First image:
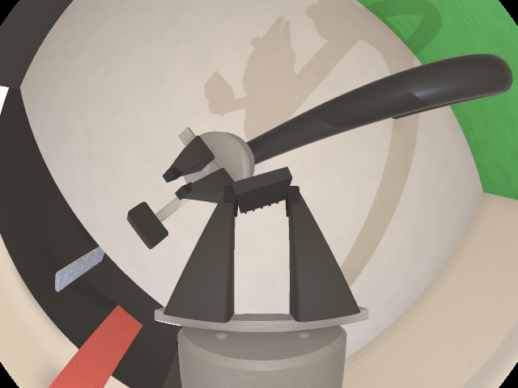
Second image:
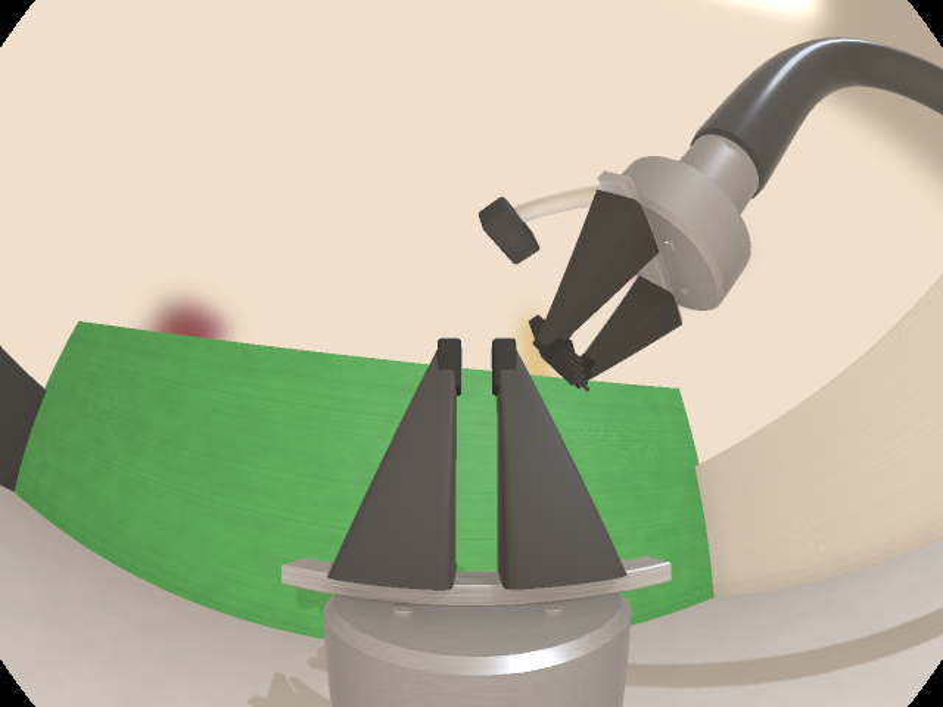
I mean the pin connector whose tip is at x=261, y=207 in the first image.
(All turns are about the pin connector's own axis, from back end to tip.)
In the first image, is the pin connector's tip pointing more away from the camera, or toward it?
away

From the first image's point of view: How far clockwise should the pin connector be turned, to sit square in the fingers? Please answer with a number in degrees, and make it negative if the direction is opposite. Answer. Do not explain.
18.4
